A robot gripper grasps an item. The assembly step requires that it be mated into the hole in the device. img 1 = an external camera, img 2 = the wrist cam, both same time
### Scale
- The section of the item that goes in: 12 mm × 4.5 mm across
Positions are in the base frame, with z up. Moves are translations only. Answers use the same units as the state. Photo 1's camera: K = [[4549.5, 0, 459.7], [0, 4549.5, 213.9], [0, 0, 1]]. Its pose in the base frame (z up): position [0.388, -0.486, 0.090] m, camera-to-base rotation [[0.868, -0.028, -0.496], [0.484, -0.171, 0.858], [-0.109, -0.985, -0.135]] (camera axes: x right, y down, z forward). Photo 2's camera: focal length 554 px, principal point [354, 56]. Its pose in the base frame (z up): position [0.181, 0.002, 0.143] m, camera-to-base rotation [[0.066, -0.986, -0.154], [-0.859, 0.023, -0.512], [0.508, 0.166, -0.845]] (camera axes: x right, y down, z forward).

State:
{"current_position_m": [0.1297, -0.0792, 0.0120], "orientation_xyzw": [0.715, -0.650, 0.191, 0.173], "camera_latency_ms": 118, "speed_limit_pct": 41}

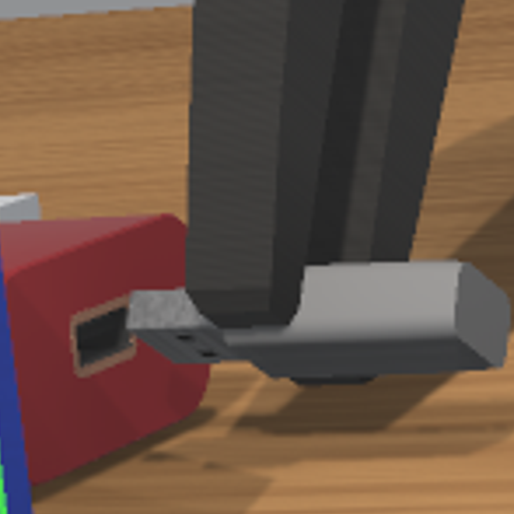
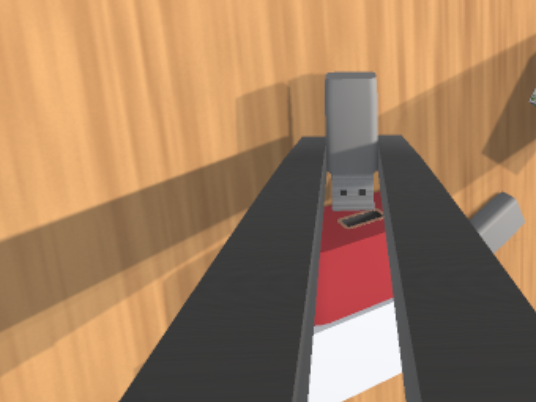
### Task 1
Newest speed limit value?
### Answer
41%
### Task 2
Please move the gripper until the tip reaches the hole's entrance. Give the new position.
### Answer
[0.1256, -0.0827, 0.0118]
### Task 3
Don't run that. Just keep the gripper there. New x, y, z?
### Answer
[0.1297, -0.0792, 0.0120]
